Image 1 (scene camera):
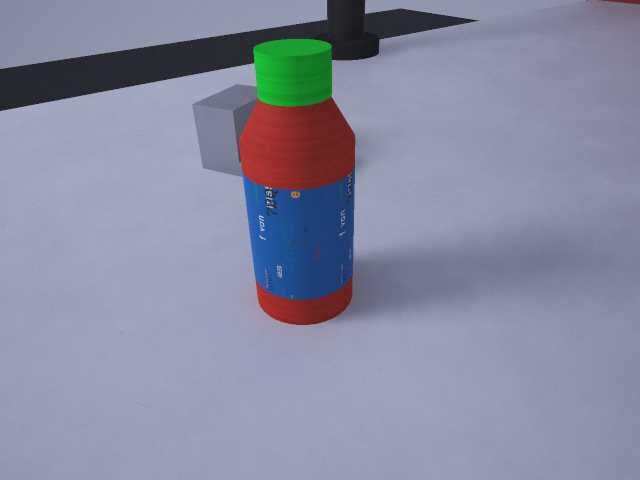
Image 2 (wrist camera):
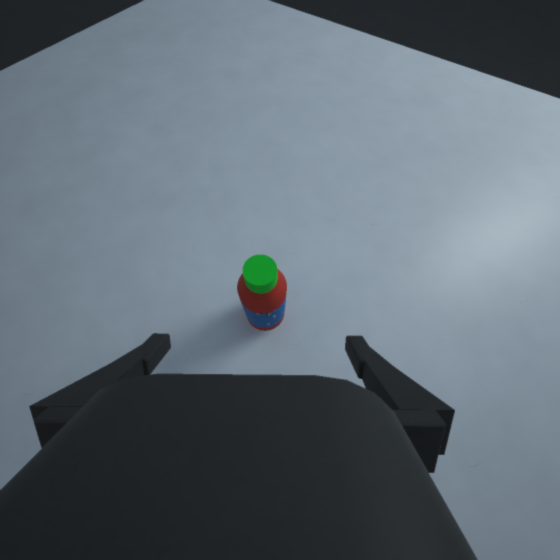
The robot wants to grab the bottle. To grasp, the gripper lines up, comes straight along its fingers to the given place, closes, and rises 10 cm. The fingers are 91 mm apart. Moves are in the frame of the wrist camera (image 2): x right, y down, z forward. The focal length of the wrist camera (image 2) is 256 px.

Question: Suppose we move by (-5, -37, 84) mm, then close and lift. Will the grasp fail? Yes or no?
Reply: No

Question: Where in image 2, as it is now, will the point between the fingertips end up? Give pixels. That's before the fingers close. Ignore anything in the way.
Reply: (260, 274)

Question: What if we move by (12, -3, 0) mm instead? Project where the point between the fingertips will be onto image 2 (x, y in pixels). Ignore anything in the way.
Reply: (281, 336)

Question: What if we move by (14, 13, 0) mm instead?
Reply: (285, 366)

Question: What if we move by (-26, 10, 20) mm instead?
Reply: (218, 350)

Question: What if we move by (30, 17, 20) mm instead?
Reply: (310, 362)

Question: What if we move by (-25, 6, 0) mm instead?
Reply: (210, 353)

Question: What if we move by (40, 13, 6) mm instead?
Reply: (333, 363)

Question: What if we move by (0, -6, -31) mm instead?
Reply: (251, 345)

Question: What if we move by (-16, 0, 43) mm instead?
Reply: (240, 326)
